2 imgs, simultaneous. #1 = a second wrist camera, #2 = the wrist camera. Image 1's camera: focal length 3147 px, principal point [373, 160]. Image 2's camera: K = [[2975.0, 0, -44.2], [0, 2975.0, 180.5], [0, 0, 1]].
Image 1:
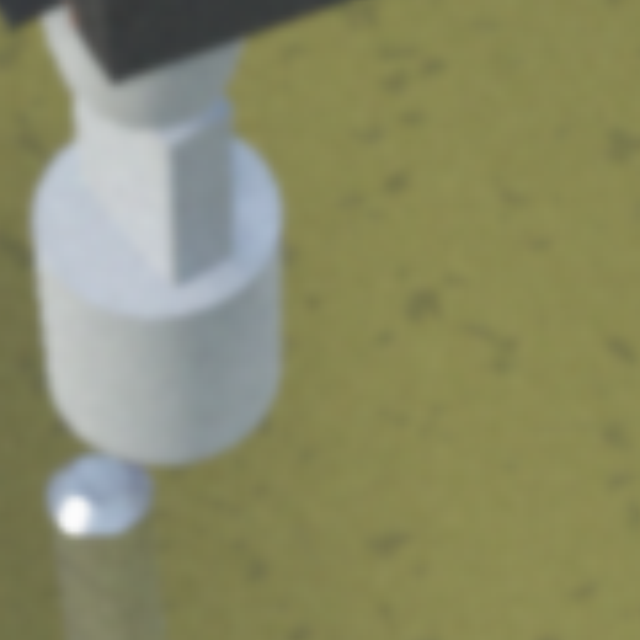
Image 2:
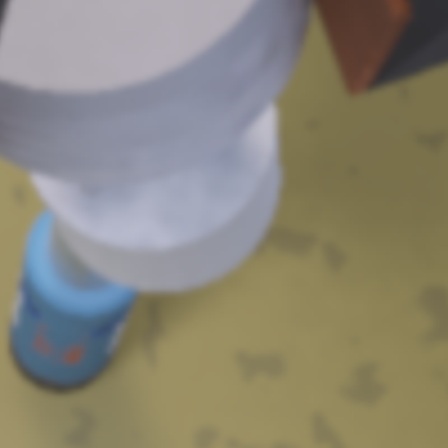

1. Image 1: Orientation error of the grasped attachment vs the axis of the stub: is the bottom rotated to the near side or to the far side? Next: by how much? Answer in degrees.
Far side, 7°
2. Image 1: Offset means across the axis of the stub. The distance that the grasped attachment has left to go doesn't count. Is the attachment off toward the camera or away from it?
away
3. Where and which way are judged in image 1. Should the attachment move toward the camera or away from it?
toward
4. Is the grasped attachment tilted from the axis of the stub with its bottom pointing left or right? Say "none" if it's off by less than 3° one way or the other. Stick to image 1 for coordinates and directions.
none
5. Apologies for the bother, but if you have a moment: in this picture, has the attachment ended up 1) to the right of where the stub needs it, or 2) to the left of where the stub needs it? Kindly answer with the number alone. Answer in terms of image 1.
1
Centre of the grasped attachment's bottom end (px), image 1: [165, 368]
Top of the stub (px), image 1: [98, 480]
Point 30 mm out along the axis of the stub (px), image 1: [62, 150]
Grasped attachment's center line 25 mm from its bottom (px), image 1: [152, 123]
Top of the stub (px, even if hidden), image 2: [124, 129]
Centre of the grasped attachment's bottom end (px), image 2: [162, 177]
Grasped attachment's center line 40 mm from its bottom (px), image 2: [118, 23]
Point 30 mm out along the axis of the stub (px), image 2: [160, 10]
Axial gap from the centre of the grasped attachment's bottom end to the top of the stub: 8.1 mm
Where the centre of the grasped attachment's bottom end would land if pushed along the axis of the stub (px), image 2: [153, 203]
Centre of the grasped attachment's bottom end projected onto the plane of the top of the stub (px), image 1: [171, 449]
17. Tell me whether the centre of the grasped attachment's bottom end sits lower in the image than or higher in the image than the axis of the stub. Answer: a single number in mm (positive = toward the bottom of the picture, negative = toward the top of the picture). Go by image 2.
4.8
